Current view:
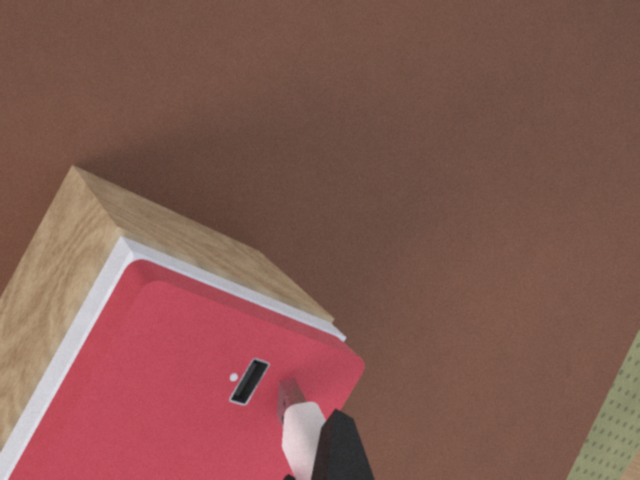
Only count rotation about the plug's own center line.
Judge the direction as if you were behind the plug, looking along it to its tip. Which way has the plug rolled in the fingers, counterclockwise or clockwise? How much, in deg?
Counterclockwise, 31 deg
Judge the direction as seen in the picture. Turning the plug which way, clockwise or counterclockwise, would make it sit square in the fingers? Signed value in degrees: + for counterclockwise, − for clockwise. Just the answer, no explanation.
-31
